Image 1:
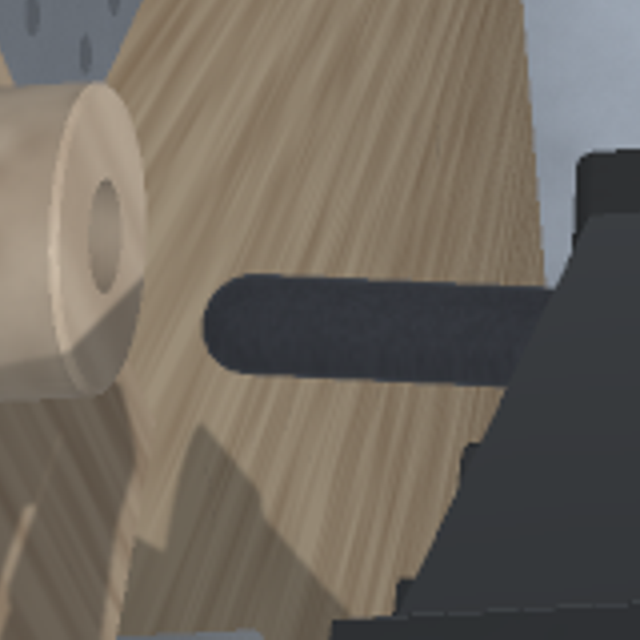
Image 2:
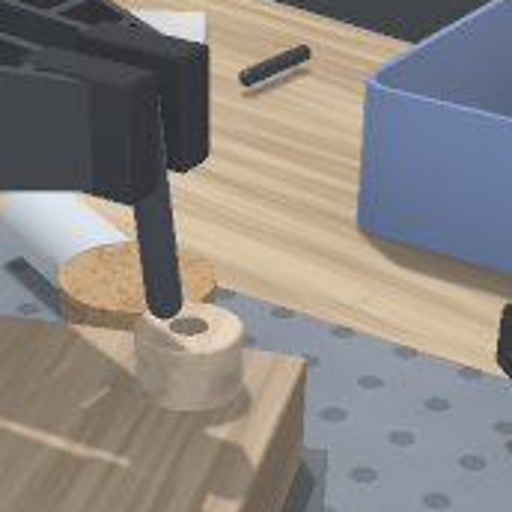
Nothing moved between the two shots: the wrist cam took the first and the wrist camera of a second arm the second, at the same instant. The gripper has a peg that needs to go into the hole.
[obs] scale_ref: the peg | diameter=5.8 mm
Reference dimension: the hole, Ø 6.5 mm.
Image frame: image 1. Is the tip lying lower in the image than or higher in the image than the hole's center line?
lower

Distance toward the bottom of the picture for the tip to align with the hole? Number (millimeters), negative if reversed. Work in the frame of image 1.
-5.2

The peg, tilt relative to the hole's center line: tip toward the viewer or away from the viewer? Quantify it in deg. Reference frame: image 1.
2 degrees away

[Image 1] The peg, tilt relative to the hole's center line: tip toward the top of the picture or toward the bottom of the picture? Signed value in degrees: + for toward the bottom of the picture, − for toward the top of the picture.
-5

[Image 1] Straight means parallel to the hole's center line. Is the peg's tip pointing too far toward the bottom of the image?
No

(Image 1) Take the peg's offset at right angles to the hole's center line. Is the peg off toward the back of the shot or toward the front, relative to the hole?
Toward the back

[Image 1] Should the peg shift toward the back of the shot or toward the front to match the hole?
Toward the front
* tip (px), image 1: (204, 321)
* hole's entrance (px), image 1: (105, 235)
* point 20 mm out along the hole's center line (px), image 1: (444, 217)
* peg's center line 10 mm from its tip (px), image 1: (368, 329)
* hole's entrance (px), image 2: (188, 326)
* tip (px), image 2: (166, 317)
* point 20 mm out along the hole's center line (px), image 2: (188, 210)
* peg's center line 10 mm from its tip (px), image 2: (159, 258)
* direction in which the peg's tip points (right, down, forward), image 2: [0.06, 0.80, 0.60]
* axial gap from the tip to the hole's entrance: 4.7 mm
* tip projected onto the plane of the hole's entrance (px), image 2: (167, 343)
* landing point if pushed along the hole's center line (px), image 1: (126, 325)

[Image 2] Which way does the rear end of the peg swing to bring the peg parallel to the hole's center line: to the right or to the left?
right

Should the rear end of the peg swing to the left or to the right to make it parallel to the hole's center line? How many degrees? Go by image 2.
6 degrees right
